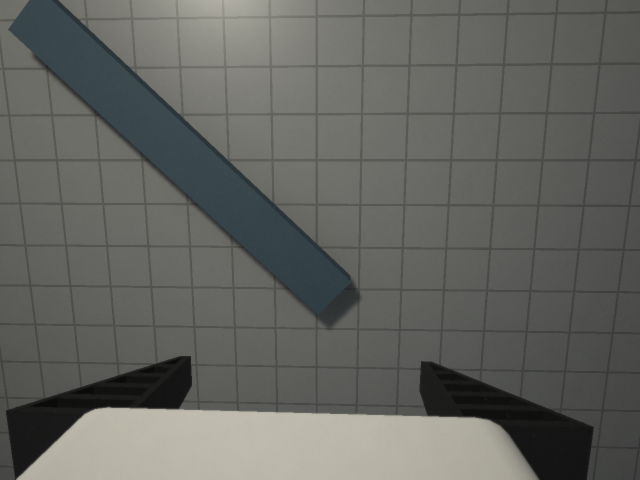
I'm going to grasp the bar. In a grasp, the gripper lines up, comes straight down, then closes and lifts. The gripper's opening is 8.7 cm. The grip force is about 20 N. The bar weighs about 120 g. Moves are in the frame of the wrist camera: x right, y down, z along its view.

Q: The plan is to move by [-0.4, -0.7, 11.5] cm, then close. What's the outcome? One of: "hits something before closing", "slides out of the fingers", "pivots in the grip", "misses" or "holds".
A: slides out of the fingers

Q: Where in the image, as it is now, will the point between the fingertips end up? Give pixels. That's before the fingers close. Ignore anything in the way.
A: [305, 304]

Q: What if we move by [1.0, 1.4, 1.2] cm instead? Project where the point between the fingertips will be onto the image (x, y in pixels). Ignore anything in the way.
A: [329, 396]

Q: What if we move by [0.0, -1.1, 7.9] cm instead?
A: [310, 308]

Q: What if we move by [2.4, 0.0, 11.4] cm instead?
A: [347, 315]

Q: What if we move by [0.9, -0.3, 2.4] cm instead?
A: [327, 347]

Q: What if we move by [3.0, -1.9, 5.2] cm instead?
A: [366, 302]

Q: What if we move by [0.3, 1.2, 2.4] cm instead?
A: [312, 381]
